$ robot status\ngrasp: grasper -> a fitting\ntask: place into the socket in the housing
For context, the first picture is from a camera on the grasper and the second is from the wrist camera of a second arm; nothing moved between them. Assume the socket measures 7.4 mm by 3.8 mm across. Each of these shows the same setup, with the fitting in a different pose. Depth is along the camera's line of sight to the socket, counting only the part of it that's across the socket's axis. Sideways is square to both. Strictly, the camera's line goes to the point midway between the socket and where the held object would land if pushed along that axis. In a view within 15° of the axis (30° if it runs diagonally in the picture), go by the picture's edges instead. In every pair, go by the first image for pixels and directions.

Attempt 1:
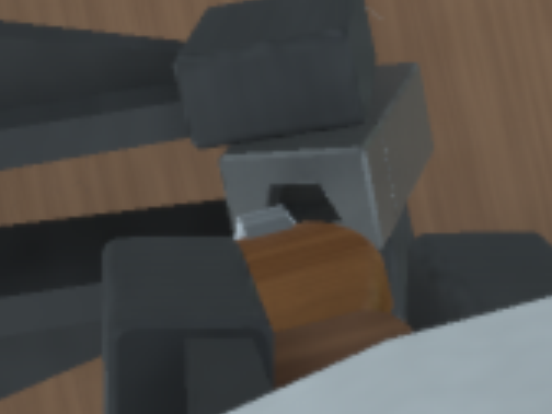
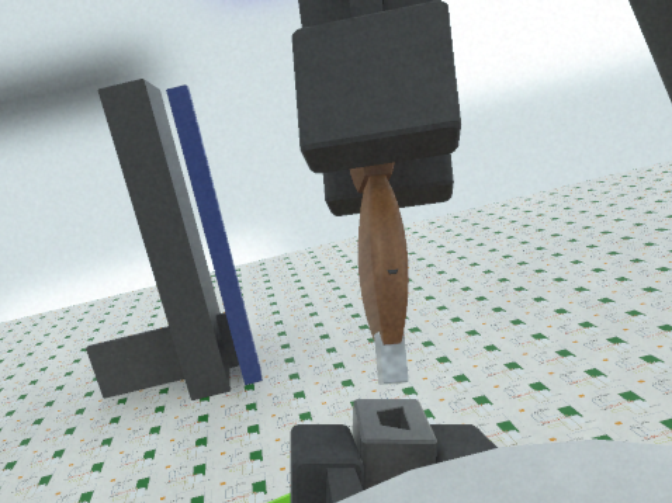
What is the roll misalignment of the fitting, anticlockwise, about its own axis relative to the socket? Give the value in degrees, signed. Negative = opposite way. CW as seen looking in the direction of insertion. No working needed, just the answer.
+3
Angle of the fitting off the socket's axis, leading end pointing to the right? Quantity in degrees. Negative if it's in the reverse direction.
-24
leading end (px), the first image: (264, 226)

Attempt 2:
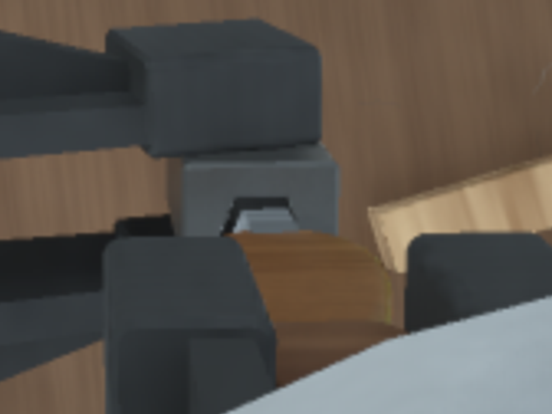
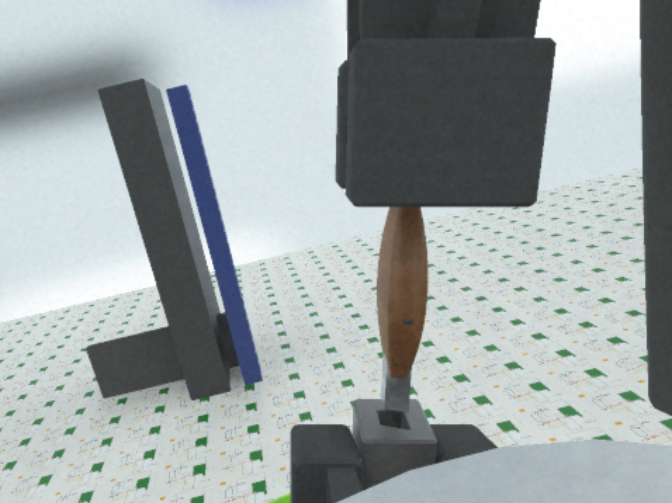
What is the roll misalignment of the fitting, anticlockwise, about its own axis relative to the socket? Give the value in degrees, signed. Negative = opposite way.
0
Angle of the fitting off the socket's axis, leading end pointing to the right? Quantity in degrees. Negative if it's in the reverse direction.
0
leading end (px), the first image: (264, 226)

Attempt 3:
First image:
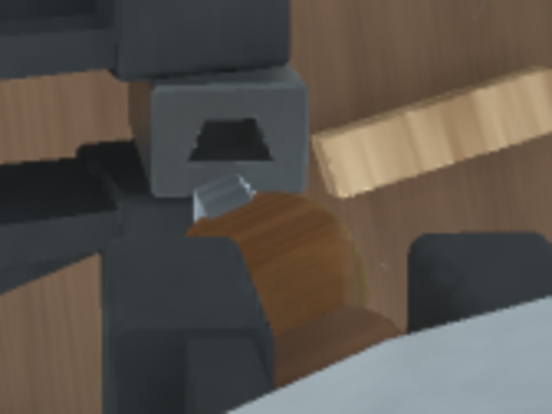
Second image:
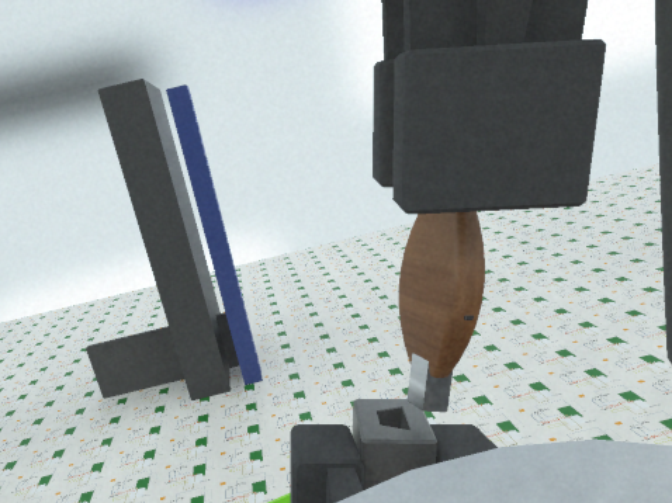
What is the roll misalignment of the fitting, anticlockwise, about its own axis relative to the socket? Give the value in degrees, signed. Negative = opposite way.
+22
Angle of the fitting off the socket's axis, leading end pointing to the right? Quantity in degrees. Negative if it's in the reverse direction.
-2
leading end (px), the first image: (220, 195)

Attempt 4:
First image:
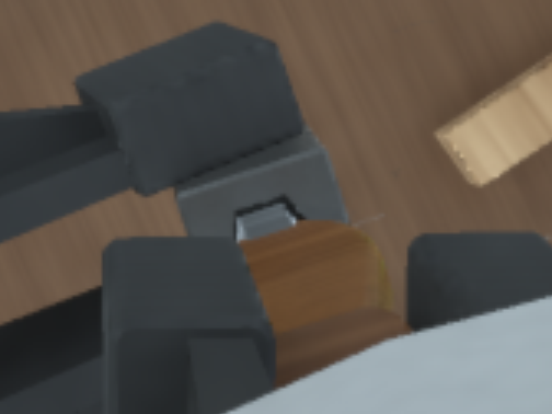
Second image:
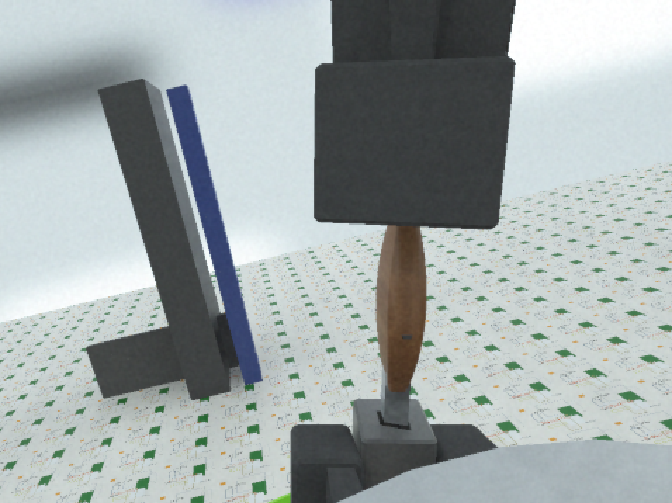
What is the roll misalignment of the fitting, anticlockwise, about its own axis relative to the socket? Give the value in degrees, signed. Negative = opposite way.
0
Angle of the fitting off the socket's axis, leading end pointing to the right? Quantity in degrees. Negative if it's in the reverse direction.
0
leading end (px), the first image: (265, 226)

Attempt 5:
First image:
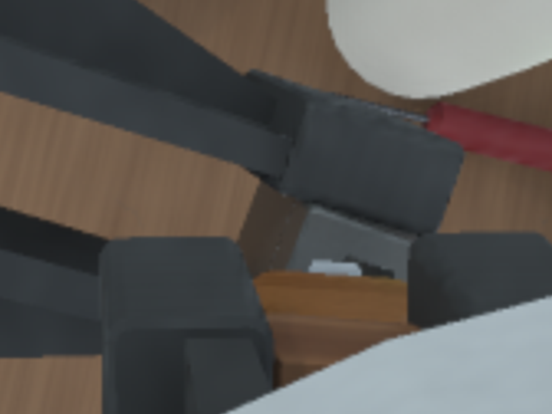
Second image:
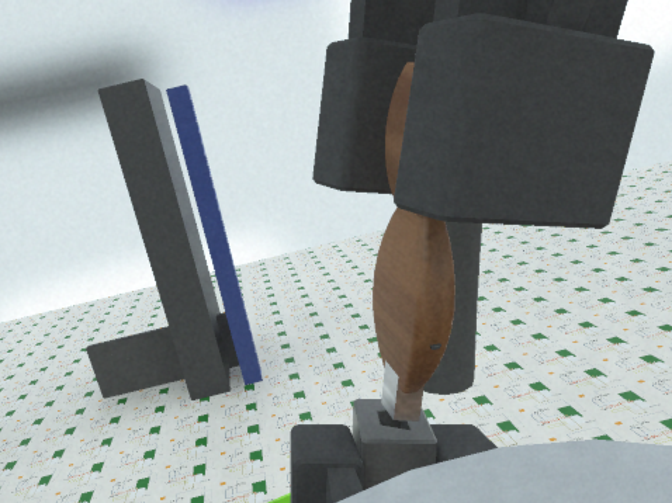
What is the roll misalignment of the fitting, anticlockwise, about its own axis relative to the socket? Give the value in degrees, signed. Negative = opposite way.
+18
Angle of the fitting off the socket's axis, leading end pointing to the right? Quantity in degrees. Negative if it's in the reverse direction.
+12
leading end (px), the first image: (334, 279)

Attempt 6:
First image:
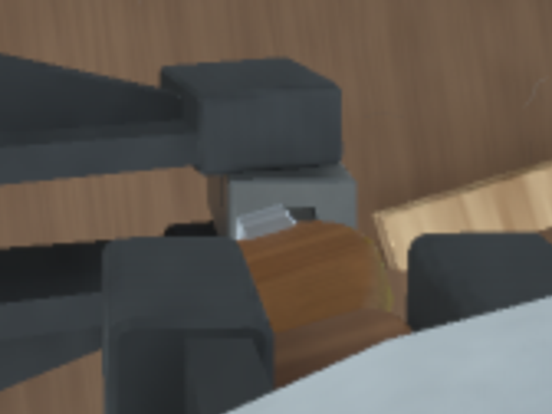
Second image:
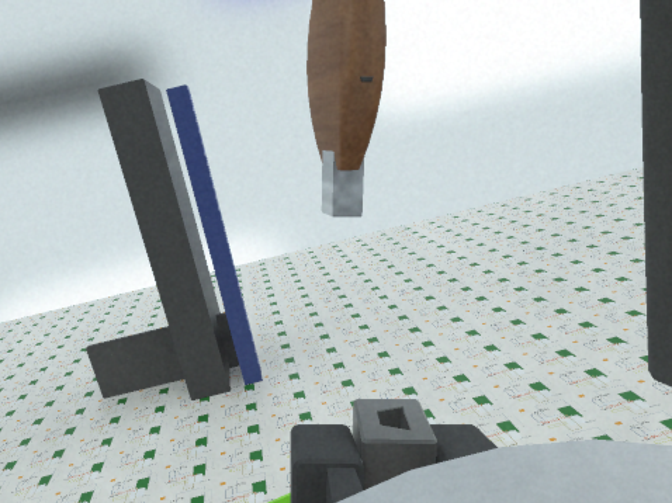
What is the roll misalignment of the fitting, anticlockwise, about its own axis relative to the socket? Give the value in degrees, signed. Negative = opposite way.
+16
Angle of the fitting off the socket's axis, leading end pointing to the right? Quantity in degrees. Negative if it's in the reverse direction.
0
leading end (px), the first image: (264, 226)
